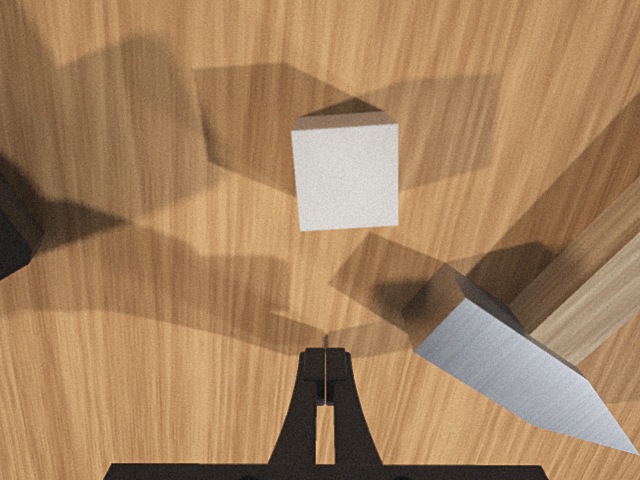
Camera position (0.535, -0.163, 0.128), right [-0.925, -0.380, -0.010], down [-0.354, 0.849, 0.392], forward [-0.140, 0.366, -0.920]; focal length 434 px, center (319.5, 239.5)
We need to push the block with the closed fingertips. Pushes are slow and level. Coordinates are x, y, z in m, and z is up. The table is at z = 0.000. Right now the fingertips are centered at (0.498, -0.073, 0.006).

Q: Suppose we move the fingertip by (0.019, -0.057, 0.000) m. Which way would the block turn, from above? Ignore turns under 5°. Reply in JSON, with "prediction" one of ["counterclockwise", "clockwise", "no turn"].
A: {"prediction": "no turn"}

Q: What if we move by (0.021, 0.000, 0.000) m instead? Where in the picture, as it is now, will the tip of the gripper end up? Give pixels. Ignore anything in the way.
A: (268, 340)
